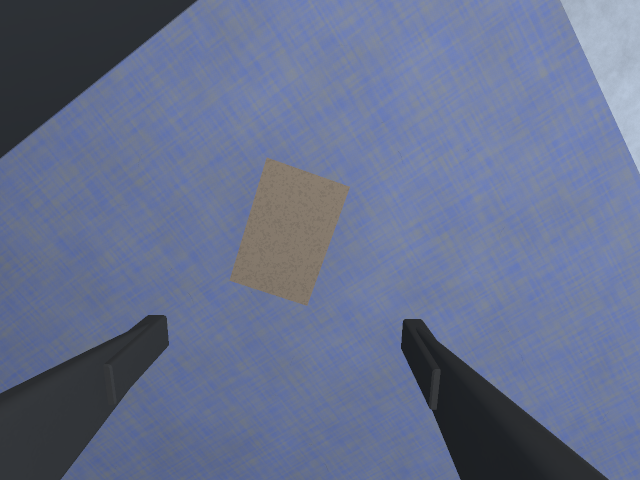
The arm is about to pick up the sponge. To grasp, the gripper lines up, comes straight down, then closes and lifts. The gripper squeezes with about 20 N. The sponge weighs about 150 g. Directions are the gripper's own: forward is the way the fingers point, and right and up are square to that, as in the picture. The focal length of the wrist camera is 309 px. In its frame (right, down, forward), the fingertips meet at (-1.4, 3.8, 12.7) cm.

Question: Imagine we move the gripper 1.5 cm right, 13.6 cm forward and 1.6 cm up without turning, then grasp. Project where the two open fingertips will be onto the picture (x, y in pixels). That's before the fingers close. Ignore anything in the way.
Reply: (263, 234) and (378, 236)

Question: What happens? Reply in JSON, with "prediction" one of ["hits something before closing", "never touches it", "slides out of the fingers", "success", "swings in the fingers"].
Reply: {"prediction": "hits something before closing"}

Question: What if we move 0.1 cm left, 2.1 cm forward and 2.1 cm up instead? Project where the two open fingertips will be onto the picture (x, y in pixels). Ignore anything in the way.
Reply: (185, 267) and (391, 270)

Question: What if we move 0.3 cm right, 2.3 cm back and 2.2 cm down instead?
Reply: (148, 421) and (421, 425)

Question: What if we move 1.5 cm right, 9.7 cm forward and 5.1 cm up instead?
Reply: (252, 193) and (392, 196)

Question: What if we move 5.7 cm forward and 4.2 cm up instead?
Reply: (211, 212) and (380, 215)

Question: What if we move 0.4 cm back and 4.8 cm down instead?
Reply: (172, 438) and (396, 442)

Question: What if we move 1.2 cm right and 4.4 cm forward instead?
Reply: (229, 292) and (403, 295)

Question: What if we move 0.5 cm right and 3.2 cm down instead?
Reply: (185, 399) and (407, 402)
